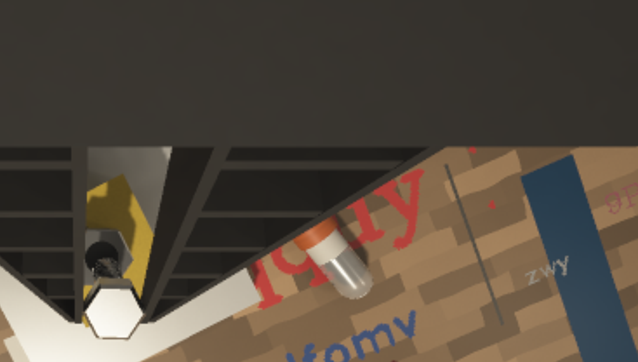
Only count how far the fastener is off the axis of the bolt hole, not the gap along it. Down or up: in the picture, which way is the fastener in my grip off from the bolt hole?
down

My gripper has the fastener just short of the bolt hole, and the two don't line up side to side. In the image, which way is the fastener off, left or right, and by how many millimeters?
Right, 1 mm

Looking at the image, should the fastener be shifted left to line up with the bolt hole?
Yes

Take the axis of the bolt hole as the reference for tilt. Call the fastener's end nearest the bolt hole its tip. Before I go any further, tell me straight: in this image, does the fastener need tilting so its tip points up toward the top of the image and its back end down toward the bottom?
No

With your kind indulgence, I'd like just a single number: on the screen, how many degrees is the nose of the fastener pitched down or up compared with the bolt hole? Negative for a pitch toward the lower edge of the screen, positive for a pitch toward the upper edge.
+6°
